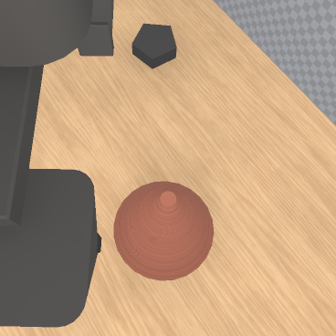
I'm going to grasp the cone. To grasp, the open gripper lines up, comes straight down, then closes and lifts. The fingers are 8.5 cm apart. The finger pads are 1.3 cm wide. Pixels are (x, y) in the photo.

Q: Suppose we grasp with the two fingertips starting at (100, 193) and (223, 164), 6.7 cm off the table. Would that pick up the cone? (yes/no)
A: no
